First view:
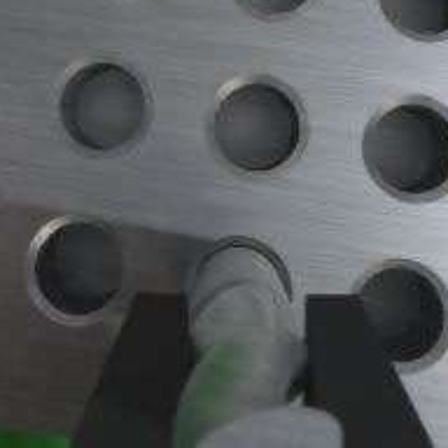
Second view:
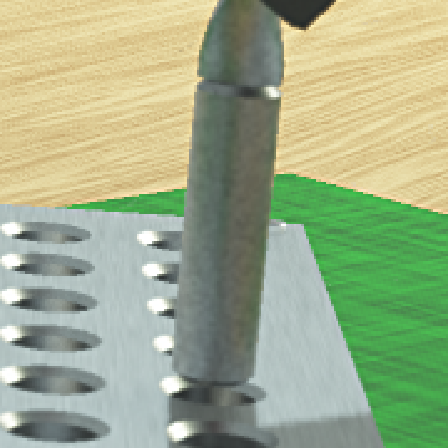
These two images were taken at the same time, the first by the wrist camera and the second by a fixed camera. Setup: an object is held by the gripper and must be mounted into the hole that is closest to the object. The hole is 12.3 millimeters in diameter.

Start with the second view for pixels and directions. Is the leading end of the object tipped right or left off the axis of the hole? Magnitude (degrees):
left, 0.3 deg

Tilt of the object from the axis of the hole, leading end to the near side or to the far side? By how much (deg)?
0.0 deg

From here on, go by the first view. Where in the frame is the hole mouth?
(238, 292)

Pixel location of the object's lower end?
(238, 291)

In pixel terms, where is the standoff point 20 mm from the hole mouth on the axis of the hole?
(240, 311)

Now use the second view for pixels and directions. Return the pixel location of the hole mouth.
(213, 390)

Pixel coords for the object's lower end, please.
(212, 377)

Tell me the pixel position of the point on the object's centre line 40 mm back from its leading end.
(238, 90)

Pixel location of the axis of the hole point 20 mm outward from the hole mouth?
(225, 248)

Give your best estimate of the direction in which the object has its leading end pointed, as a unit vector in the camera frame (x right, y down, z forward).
[-0.09, 0.95, 0.29]

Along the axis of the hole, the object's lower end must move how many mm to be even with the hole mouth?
1.8 mm

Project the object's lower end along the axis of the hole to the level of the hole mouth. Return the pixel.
(211, 390)

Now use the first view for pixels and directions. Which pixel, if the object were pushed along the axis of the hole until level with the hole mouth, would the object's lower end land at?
(238, 290)
